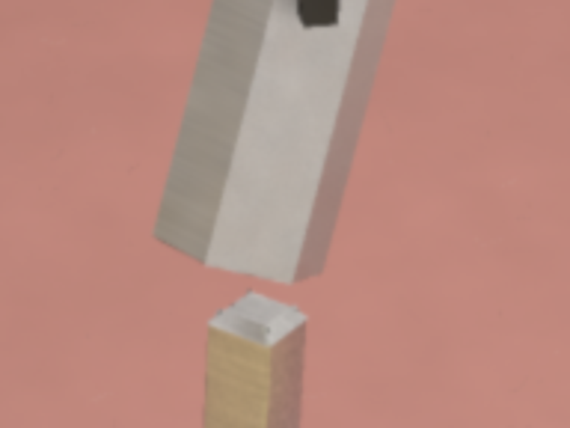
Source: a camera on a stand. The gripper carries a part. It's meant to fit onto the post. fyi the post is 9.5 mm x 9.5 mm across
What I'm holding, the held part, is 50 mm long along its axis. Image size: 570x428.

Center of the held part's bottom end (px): [236, 256]
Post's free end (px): [258, 308]
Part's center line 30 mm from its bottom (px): [296, 28]
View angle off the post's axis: 58.9°
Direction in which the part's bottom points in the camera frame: [-0.22, 0.96, 0.19]
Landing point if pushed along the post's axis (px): [233, 324]
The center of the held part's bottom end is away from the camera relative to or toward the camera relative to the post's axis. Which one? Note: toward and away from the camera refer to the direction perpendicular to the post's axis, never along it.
Toward
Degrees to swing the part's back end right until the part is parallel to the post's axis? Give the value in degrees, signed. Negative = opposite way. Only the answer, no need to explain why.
-11.3
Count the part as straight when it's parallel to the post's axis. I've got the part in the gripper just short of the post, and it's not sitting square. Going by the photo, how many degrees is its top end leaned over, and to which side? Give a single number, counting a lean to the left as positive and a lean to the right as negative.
-11.3°
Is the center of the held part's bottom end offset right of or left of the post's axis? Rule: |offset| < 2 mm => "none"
Left
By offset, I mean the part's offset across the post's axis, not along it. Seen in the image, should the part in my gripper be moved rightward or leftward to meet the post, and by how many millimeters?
Rightward, 3.0 mm
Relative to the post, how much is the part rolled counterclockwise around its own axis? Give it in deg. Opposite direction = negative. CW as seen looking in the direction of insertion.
-21.2
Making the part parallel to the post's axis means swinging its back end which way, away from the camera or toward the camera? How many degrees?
Toward, 18.2°
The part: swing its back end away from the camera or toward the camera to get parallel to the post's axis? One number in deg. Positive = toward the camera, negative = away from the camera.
18.2
